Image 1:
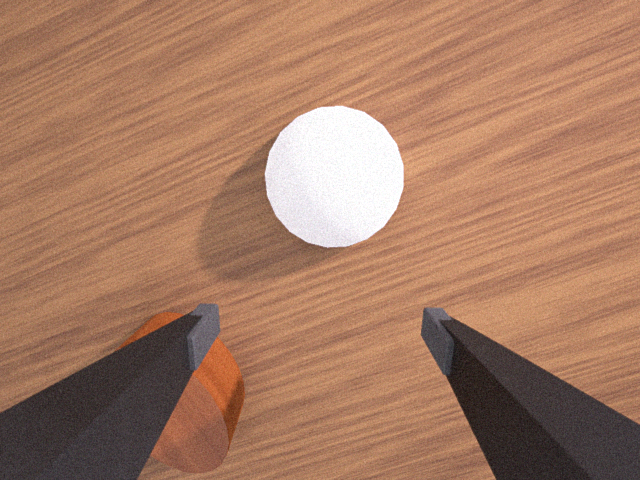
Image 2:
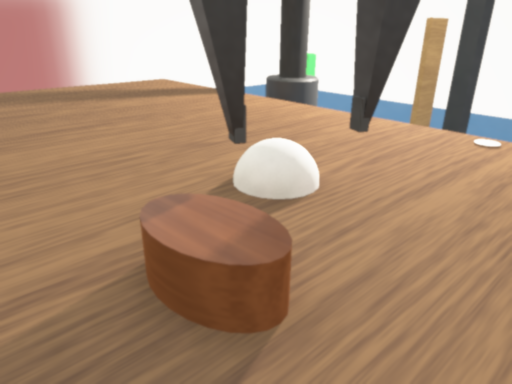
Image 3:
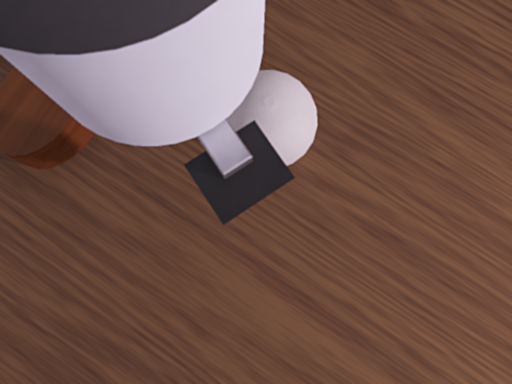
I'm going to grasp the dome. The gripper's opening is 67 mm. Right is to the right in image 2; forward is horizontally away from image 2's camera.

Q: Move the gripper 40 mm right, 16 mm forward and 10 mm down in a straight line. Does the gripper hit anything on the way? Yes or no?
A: No
